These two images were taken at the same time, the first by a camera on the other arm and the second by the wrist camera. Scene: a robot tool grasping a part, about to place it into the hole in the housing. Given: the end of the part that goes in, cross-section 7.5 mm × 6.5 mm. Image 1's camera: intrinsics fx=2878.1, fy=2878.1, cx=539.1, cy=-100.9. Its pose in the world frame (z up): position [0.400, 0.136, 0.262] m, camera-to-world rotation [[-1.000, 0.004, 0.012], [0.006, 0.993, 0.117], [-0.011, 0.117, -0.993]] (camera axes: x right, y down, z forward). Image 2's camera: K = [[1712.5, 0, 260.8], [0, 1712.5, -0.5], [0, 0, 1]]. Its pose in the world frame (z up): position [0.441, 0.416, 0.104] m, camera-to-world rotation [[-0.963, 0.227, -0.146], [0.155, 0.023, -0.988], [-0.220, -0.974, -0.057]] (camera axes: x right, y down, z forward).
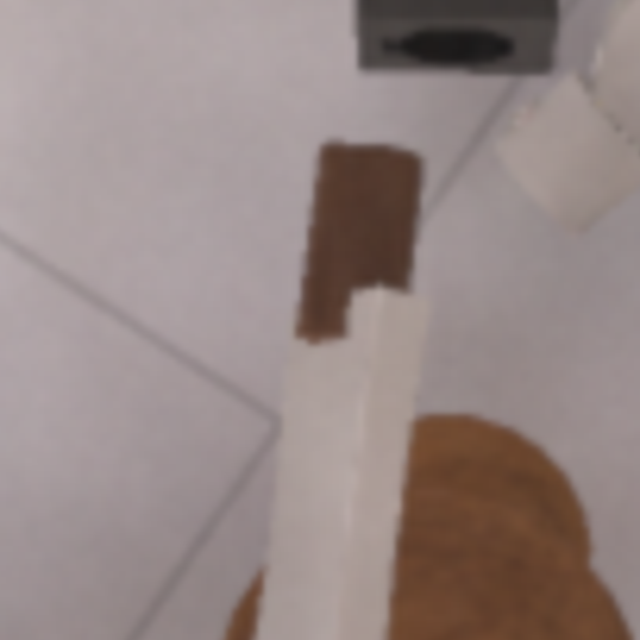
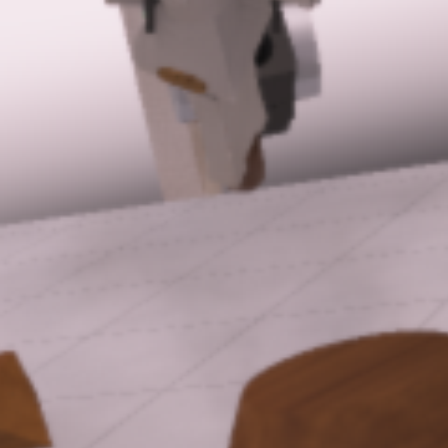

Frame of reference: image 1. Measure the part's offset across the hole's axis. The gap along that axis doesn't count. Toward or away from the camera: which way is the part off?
Away from the camera
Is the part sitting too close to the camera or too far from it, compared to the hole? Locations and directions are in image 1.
Too far
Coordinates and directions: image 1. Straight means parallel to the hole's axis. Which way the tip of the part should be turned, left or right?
It should be turned to the left.
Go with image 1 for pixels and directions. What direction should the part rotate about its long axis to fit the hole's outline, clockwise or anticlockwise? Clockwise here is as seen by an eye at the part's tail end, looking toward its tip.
anticlockwise
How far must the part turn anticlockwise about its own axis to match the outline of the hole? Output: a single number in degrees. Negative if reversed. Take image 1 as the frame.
34
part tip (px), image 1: (378, 156)
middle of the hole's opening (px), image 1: (456, 46)
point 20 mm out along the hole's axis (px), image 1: (452, 360)
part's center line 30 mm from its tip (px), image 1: (324, 598)
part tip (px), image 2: (243, 172)
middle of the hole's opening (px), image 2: (248, 46)
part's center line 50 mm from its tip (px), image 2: (213, 31)
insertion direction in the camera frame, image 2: [-0.03, 0.45, 0.89]
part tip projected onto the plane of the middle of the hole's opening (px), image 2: (243, 175)
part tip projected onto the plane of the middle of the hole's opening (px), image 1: (379, 139)
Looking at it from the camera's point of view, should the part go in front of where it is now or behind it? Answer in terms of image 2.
behind
